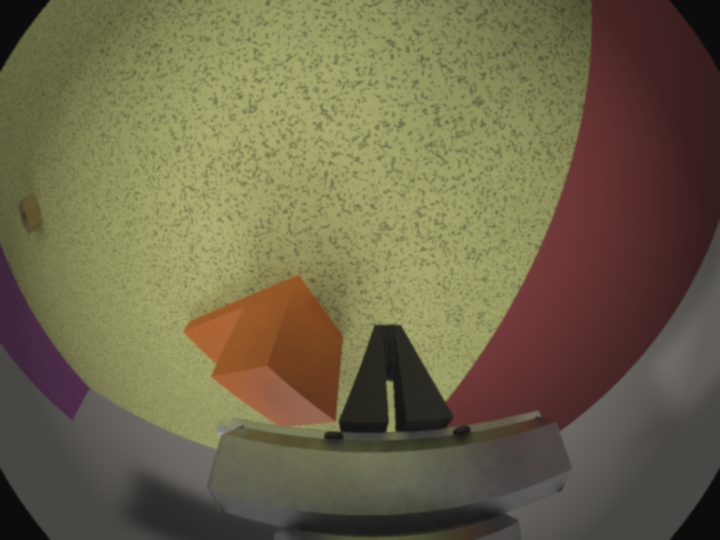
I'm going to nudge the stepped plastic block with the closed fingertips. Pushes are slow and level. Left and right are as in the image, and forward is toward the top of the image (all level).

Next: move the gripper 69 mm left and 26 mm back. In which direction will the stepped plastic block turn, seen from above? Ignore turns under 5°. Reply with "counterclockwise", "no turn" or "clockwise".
counterclockwise

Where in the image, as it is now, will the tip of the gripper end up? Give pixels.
(250, 360)

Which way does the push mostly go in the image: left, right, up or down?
left

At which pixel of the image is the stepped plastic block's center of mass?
(270, 350)

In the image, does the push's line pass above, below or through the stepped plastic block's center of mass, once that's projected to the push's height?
Above it

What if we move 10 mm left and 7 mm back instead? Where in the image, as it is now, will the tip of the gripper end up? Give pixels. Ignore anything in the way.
(362, 344)

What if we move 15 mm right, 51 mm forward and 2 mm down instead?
(439, 218)
